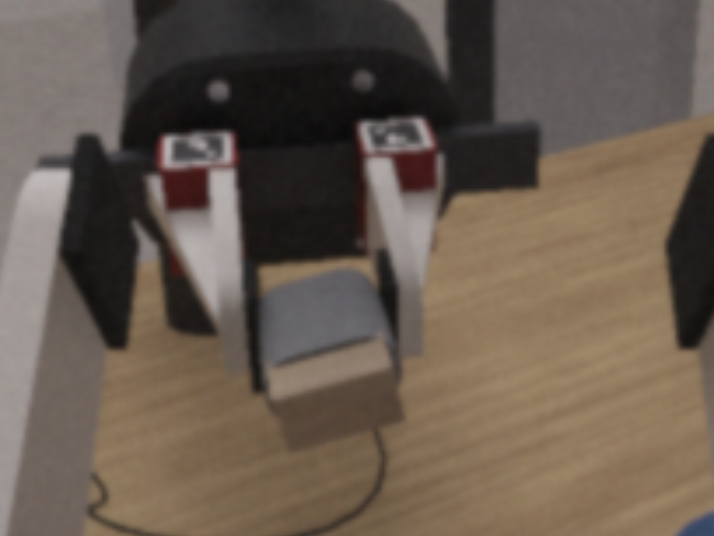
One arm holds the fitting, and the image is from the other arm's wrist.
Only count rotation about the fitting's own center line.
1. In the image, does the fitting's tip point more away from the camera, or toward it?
toward
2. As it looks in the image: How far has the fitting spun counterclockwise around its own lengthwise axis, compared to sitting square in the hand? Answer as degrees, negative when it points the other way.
11.4
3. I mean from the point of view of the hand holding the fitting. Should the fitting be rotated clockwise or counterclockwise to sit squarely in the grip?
counterclockwise
